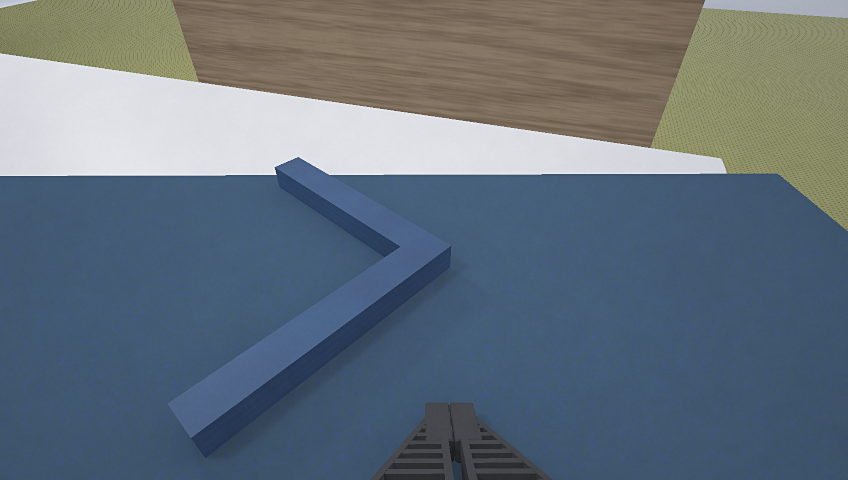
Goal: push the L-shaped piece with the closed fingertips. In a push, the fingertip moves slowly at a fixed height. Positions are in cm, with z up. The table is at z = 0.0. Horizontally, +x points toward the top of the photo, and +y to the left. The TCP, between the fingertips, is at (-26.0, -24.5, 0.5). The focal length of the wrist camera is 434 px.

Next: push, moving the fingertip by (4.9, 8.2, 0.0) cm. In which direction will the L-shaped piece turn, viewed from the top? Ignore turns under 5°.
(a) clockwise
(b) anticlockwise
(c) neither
a
